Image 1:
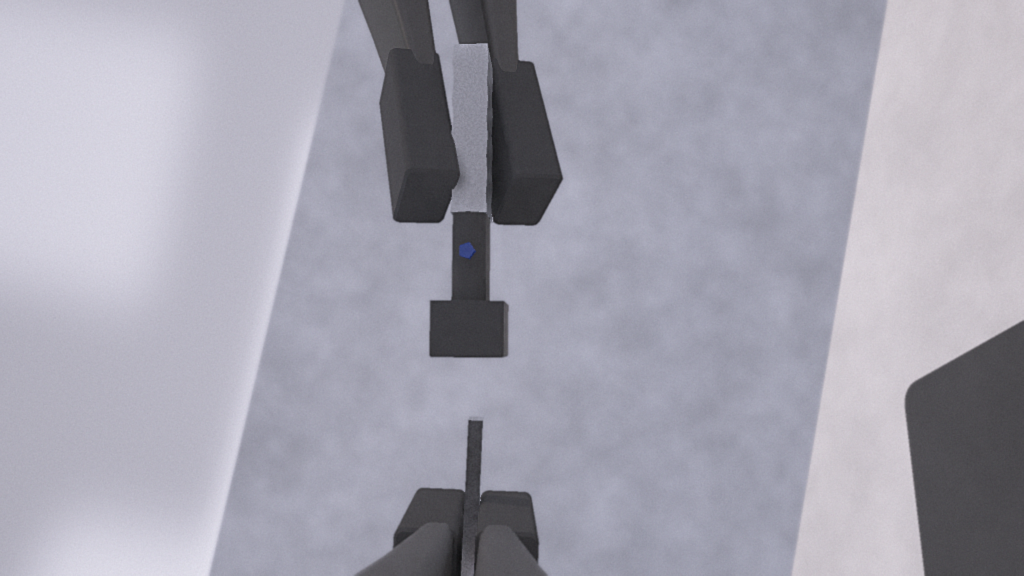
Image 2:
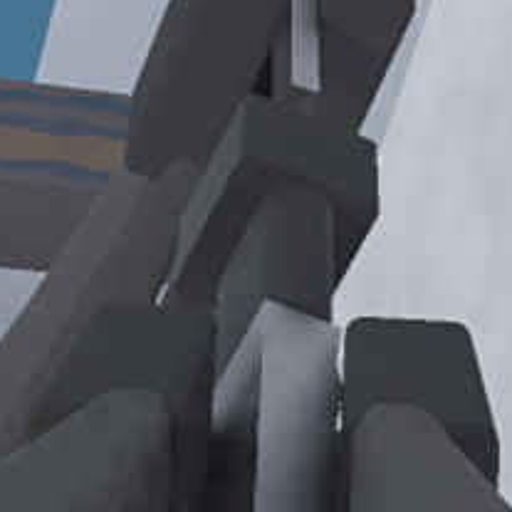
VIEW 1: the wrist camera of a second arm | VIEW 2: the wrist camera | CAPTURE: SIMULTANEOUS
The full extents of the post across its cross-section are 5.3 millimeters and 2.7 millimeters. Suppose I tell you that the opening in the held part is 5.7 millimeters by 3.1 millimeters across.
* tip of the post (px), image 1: [476, 418]
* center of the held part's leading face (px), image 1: [470, 357]
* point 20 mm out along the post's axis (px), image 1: [480, 307]
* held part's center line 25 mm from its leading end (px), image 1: [472, 219]
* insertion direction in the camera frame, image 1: [-0.04, 1.00, -0.04]
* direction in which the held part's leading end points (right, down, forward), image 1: [-0.01, 1.00, -0.07]
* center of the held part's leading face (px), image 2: [278, 182]
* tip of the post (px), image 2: [295, 110]
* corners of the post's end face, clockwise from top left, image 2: [292, 84], [318, 92], [299, 135], [272, 127]
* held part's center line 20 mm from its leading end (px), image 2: [271, 329]
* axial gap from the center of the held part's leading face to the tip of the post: 1.10 cm
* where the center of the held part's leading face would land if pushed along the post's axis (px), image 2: [278, 111]
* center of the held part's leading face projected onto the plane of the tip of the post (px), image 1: [467, 418]
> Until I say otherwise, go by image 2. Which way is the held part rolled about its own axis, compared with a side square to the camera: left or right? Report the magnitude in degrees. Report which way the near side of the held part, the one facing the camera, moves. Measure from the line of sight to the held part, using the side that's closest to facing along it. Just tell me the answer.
right, 22°
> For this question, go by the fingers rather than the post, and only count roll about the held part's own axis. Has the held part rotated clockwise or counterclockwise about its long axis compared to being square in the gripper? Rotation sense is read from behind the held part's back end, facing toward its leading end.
clockwise
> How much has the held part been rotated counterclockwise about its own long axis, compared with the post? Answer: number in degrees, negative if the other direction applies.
-4
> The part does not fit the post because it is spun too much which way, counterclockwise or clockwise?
clockwise
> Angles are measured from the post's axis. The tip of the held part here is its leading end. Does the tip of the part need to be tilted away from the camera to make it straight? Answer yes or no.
no
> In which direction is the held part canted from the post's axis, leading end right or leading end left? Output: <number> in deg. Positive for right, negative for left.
1
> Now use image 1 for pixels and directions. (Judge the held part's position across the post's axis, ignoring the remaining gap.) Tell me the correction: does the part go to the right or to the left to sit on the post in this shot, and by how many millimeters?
To the right, 1.5 millimeters
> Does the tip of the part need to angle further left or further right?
Further left
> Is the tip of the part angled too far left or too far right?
Too far right
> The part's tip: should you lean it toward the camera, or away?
away
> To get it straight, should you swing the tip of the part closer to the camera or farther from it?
farther
